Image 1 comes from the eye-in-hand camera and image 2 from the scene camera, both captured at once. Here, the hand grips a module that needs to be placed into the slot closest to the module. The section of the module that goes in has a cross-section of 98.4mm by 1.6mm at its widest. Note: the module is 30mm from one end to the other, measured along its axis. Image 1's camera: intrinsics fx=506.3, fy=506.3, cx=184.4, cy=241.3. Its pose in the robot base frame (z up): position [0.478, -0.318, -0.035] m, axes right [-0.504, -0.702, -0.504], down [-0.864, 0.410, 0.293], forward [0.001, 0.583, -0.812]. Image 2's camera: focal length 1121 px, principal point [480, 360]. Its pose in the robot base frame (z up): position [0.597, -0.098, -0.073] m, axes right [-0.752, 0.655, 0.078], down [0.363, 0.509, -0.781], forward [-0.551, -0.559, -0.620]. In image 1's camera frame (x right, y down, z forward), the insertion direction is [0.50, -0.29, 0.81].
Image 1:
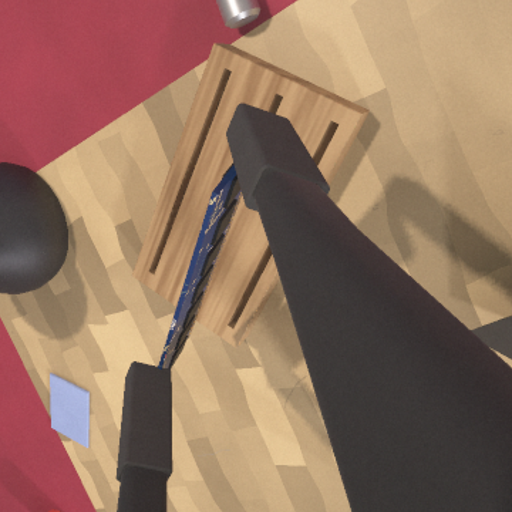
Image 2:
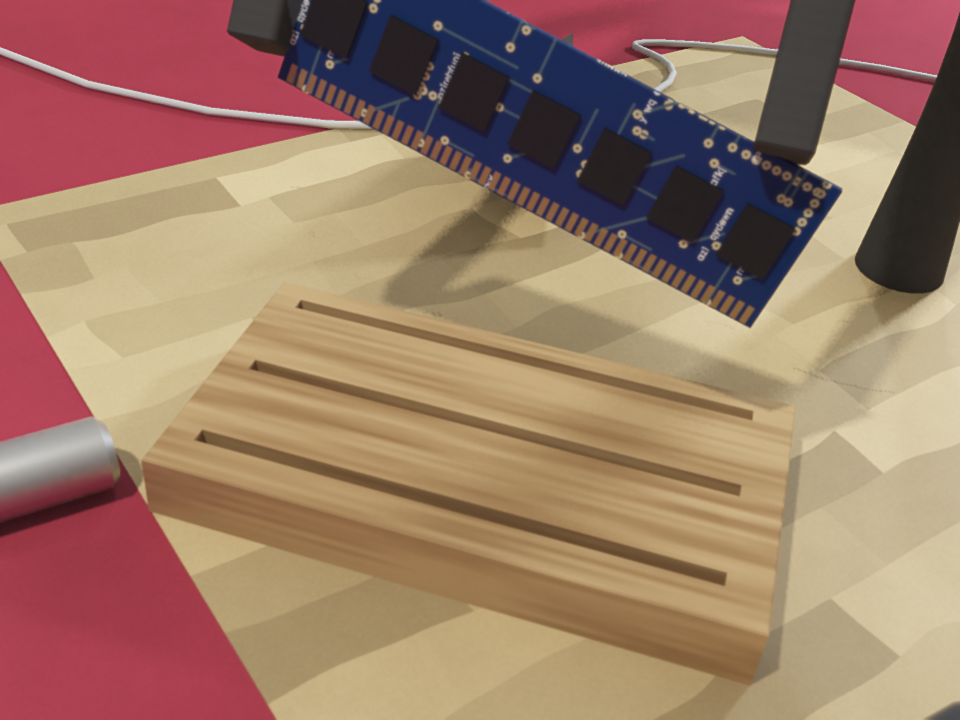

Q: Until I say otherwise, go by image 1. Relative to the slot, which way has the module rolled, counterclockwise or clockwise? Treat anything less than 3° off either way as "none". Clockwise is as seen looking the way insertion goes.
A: none

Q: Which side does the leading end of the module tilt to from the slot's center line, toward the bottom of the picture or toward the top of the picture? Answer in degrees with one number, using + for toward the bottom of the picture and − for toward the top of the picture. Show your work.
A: Leading end at [217, 254]
30 mm back along its center line: [176, 315]
If it were straight, that would be at [171, 286]
The difference has a component of 29.8 px toward the bottom of the picture
At about 3.07 px/mm, that's 29.8 / 3.07 = 9.7 mm
Its rear end leans asin(9.7 / 30) = 19° that way, so its leading end points toward the top of the picture
Answer: -19

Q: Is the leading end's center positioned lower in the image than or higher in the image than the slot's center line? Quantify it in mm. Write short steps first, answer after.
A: Leading end at [217, 254], slot at [276, 237]
Gap along the axis ≈ 41.2 mm
Pushed straight in, it lands at [263, 222]
Its miss has a component of 12.7 px toward the top of the picture
Scale that way ≈ 2.36 px/mm
Offset = 12.7 / 2.36 = 5.4 mm
Answer: Higher, 5.4 mm
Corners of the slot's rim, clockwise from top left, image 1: [329, 123], [337, 127], [234, 327], [228, 323]
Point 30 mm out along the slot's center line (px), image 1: [246, 261]
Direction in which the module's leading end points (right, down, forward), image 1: [0.45, -0.59, 0.67]
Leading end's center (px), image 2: [513, 201]
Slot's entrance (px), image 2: [516, 357]
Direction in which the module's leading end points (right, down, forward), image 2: [-0.39, 0.76, 0.53]
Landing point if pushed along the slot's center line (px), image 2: [494, 374]

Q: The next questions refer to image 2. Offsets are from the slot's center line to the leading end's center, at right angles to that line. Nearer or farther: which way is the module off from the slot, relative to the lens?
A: Nearer

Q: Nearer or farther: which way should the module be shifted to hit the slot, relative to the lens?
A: Farther
